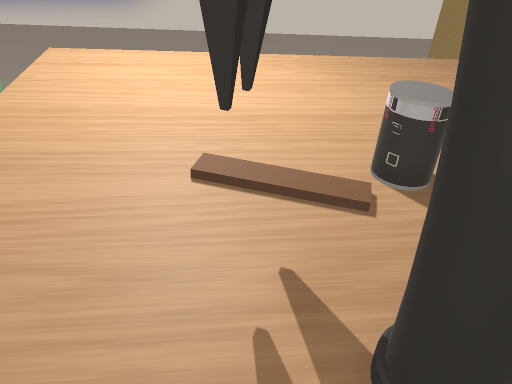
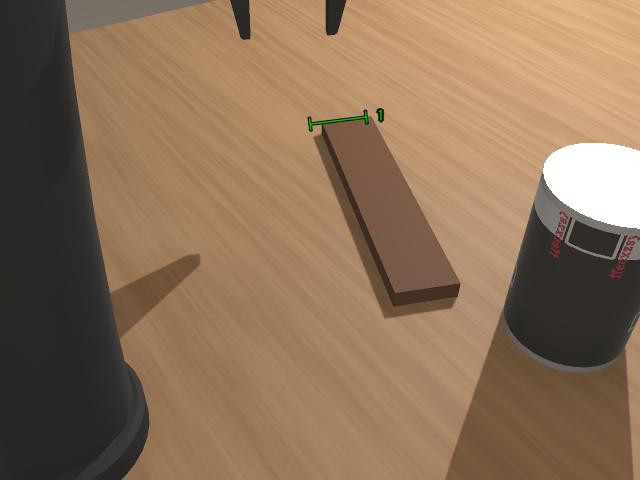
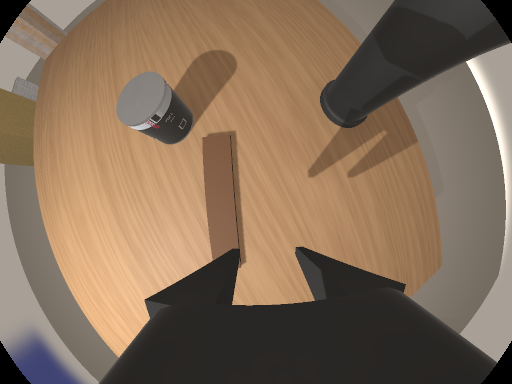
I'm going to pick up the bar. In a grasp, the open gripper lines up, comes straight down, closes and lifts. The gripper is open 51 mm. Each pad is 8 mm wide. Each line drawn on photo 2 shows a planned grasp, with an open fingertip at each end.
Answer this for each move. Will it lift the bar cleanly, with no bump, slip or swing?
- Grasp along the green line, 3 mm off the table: No.
